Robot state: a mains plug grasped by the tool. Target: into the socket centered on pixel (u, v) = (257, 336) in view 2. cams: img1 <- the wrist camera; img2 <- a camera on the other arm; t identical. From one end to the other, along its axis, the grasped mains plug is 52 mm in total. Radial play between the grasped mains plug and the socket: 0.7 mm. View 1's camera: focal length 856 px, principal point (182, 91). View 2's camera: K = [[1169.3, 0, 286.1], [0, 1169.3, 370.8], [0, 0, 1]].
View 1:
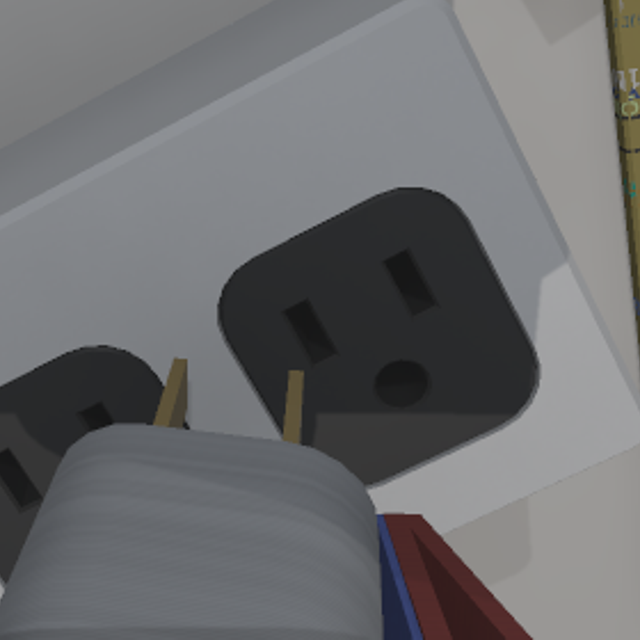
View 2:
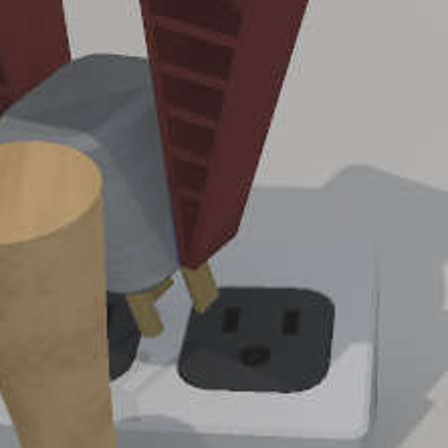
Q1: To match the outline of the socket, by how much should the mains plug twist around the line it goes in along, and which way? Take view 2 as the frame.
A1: Anticlockwise, 28.9°.
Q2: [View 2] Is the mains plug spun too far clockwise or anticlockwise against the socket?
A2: clockwise
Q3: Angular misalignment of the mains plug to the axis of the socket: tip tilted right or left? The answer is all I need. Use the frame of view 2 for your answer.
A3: right
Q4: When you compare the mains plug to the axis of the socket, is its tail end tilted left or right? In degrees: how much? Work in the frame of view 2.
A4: left, 11.4 deg
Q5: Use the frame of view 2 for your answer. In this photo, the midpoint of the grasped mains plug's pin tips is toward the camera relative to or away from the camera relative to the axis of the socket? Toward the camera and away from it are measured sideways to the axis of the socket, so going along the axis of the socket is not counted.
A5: away
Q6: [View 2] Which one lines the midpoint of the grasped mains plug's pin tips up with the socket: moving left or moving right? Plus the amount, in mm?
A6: right, 17 mm
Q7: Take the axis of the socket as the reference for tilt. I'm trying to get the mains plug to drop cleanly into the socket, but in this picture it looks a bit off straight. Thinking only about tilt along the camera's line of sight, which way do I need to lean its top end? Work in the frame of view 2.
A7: Toward the camera
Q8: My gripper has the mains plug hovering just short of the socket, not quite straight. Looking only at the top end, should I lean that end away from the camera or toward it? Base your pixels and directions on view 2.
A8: Toward the camera.
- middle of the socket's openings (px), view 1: (380, 345)
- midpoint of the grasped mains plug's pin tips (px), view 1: (237, 424)
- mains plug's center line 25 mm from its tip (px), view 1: (202, 623)
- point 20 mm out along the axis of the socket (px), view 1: (428, 456)
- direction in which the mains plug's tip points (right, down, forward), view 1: [0.18, -0.31, 0.93]
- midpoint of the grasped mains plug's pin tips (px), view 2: (170, 314)
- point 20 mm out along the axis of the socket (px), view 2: (251, 258)
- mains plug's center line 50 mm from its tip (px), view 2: (85, 102)
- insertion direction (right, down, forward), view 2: [0.04, 0.74, 0.67]
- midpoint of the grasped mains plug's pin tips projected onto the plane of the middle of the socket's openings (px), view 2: (172, 328)
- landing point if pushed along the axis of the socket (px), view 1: (235, 404)
